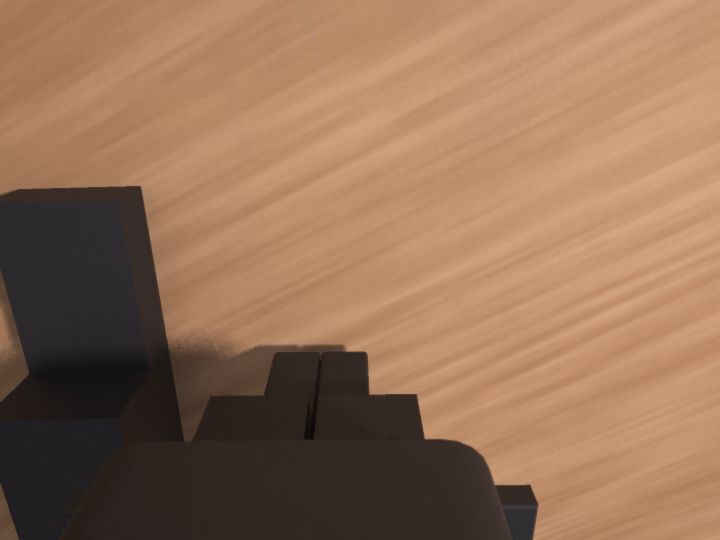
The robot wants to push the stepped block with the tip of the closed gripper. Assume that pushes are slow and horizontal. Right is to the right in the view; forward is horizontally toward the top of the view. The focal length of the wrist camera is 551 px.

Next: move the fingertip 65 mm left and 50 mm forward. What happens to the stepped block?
It slides, and turns counterclockwise by about 25° (seen from above).

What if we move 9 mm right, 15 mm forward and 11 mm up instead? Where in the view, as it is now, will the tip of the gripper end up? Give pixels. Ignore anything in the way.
(351, 336)
